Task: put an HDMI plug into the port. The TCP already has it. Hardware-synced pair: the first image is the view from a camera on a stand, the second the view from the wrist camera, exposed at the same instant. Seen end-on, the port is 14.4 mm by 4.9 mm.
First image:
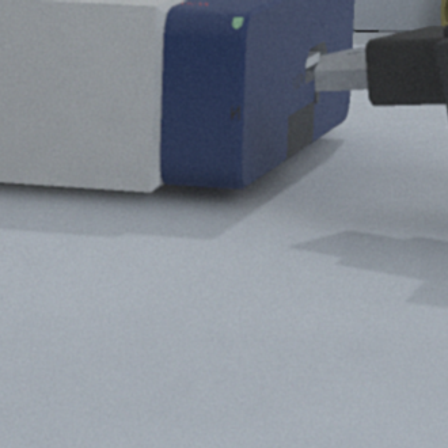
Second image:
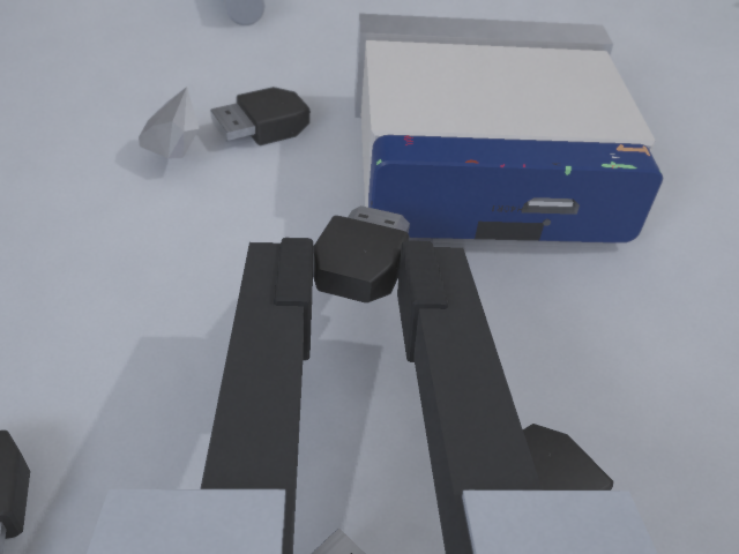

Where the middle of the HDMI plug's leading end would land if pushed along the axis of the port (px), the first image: (246, 62)

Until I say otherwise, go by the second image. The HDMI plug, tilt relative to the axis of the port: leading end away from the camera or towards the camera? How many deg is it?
Away, 13°

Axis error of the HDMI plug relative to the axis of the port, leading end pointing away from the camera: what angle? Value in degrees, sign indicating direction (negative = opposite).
13
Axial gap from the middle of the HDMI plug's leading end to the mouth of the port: 12.9 mm
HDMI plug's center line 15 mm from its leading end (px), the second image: (361, 252)
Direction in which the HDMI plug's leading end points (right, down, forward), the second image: [0.29, -0.57, 0.77]
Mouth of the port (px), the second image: (551, 205)
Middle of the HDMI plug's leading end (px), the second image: (380, 217)
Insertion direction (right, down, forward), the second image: [-0.03, -0.70, 0.71]
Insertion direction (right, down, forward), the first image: [-0.95, -0.10, 0.31]

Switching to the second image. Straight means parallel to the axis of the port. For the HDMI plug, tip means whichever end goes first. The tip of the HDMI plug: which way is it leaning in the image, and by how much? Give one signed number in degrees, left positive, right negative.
-16°

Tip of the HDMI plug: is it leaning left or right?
Right.
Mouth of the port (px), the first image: (316, 61)
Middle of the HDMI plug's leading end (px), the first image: (340, 68)
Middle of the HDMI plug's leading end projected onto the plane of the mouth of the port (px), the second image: (378, 183)

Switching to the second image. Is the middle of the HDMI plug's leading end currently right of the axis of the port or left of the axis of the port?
Left

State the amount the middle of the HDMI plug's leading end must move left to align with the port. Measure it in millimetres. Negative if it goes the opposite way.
-40.8
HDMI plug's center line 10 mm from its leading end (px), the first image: (405, 65)

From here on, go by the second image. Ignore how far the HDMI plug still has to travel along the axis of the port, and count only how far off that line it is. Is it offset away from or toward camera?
Toward

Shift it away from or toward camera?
Away
